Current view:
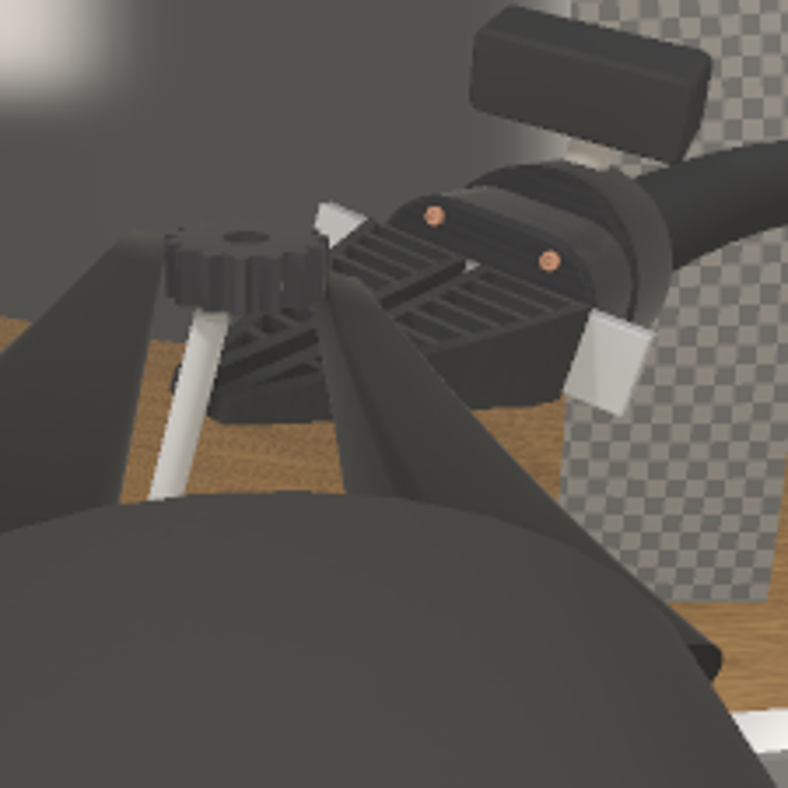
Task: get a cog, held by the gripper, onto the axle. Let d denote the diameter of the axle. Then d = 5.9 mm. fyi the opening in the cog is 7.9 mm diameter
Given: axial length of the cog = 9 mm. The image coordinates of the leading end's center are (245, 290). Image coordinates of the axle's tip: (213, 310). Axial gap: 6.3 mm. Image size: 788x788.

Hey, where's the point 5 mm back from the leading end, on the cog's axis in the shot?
(246, 261)
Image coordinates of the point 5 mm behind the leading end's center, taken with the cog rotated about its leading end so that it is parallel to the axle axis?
(252, 262)
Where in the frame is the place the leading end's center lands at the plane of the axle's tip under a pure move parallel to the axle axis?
(236, 325)
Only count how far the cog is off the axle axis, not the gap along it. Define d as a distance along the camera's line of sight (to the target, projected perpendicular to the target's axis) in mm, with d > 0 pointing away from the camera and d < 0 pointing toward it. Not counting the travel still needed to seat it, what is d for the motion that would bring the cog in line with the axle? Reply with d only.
3.9
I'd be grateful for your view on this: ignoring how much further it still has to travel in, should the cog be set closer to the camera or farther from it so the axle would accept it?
farther
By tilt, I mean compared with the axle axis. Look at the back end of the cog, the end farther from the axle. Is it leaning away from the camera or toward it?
Away
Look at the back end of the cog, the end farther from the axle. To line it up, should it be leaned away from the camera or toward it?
Toward it
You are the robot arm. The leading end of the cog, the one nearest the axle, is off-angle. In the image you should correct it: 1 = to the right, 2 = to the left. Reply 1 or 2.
2
